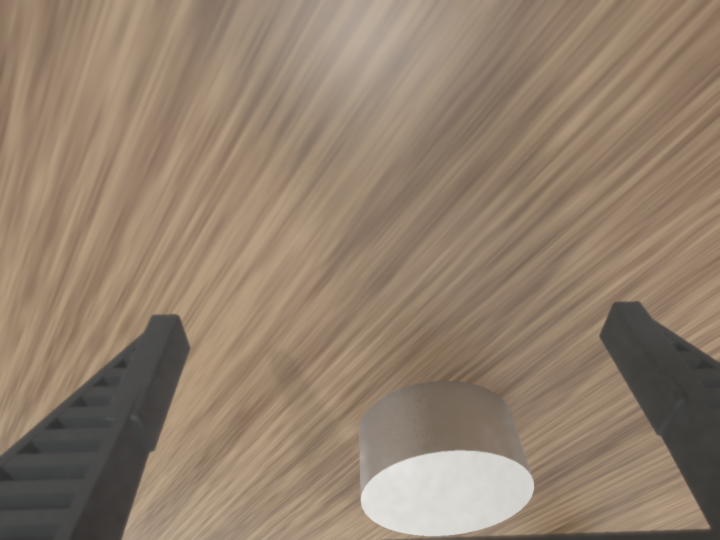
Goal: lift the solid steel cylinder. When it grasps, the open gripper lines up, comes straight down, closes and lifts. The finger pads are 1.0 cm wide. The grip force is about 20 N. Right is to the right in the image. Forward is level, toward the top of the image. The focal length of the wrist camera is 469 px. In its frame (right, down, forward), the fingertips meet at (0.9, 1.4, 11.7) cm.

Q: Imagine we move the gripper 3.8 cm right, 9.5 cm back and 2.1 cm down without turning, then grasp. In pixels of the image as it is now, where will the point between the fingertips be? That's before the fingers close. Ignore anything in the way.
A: (473, 453)

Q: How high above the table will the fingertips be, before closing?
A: 1.2 cm

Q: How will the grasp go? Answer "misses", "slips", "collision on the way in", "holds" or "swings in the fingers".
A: holds
